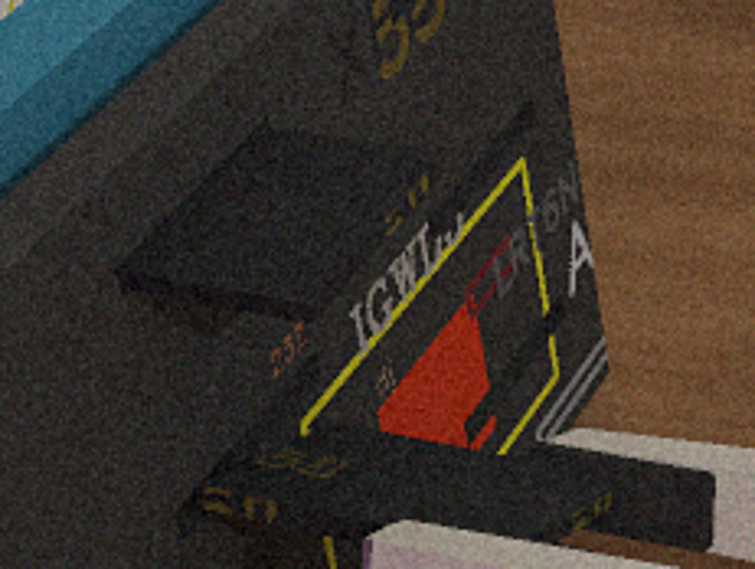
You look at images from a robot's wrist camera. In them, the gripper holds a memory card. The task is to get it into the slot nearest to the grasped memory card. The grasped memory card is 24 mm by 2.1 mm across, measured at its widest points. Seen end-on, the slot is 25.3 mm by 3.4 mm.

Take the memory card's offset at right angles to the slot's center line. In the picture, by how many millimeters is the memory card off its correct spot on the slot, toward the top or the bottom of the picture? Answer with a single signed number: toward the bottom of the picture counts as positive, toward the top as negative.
+1.4 mm
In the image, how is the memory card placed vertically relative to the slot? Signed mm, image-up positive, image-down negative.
-1.4 mm
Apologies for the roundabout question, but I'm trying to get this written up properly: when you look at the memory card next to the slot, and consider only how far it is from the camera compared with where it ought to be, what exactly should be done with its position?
Move it closer to the camera
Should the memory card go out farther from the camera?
No
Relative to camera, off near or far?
Far
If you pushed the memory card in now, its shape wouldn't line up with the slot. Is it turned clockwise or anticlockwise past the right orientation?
It's turned clockwise past it.
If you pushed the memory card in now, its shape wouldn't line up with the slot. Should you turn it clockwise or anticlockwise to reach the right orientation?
Turn it anticlockwise.
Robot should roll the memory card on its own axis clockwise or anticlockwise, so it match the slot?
anticlockwise
